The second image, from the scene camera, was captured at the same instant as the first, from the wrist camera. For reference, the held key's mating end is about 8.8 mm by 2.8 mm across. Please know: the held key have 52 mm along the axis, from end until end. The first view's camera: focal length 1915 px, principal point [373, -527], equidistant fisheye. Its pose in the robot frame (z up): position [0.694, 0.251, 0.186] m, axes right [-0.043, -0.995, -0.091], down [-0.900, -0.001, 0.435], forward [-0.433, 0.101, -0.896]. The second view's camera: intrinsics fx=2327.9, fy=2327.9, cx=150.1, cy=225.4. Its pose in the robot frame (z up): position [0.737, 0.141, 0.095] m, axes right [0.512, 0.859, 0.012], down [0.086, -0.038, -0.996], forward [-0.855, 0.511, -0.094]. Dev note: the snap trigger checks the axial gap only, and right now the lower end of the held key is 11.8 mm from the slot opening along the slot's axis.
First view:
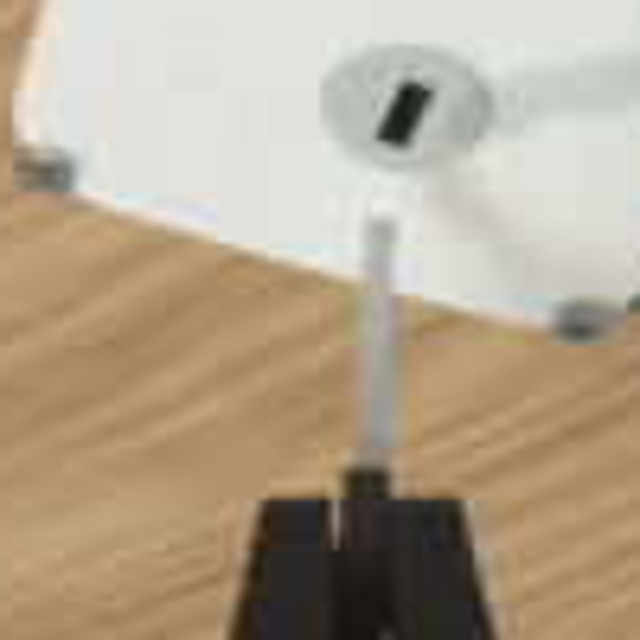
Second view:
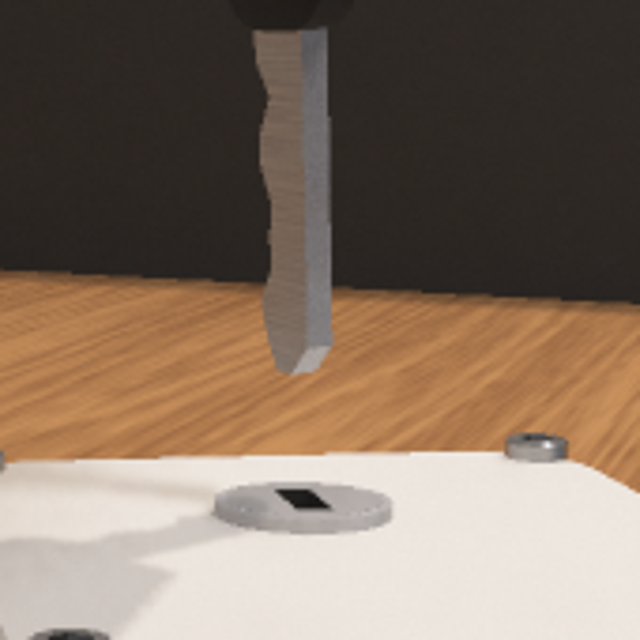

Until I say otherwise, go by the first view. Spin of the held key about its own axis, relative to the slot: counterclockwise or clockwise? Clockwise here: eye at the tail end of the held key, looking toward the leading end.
counterclockwise
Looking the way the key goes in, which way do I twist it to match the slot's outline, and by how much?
Clockwise, 18°
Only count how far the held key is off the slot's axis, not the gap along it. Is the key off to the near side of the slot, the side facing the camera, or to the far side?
far
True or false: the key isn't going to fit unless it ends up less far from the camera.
True
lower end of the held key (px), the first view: [381, 225]
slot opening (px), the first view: [405, 114]
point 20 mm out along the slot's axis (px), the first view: [387, 264]
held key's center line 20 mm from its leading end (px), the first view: [373, 385]
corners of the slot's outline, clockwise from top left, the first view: [403, 78], [437, 88], [406, 149], [373, 140]
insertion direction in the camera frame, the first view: [0.09, -0.44, 0.90]
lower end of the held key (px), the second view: [296, 370]
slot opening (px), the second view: [303, 500]
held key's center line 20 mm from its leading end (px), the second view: [292, 164]
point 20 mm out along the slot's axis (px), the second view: [307, 291]
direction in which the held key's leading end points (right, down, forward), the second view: [0.03, 0.99, 0.13]
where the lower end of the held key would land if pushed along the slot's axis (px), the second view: [294, 491]
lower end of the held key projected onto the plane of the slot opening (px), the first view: [391, 140]
